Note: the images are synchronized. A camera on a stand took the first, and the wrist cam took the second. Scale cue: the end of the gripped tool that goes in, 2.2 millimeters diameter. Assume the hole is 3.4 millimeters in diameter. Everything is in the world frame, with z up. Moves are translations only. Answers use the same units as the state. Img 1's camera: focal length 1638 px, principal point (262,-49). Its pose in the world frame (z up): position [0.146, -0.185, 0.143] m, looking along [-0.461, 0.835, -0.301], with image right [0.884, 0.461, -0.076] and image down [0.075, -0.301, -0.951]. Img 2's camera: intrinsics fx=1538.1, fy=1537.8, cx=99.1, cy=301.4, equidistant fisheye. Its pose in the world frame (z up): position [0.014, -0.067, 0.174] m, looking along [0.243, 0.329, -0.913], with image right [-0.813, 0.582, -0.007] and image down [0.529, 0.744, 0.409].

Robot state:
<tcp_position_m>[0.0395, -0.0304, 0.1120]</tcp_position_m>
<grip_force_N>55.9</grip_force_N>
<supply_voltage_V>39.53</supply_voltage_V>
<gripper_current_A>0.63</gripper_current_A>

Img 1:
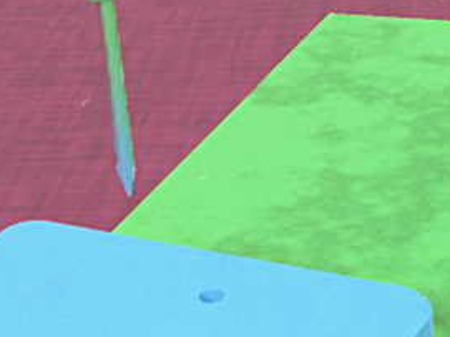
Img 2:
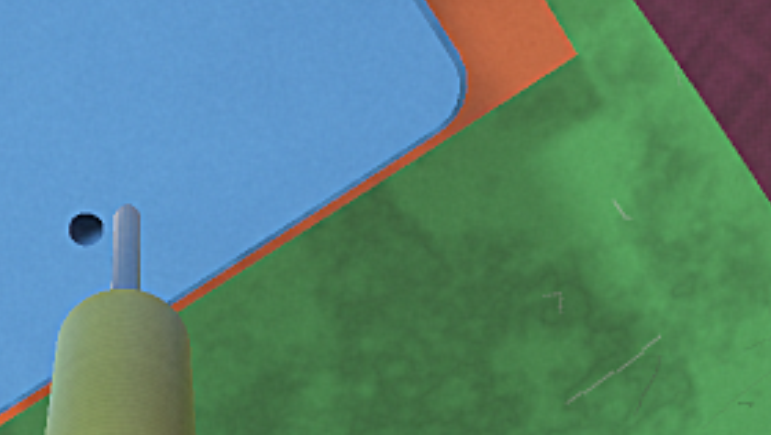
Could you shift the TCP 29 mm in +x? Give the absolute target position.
[0.0685, -0.0304, 0.1120]
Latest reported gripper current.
0.63 A
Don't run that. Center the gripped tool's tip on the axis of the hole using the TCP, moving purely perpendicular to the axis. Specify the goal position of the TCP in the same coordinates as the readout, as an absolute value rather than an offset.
[0.0473, -0.0259, 0.1120]
